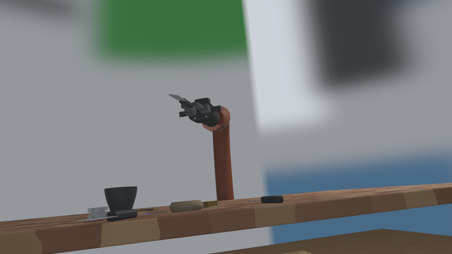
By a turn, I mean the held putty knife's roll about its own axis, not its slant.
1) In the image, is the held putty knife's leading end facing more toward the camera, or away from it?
toward
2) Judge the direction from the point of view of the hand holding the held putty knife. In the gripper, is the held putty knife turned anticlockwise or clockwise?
anticlockwise
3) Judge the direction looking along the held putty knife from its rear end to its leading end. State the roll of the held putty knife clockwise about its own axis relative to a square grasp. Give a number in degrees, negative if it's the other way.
-14.7
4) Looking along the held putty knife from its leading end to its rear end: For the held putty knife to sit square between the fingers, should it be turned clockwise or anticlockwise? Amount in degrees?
anticlockwise, 14.7 deg
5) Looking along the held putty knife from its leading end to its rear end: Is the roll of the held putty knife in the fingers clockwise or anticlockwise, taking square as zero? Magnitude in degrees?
clockwise, 14.7 deg
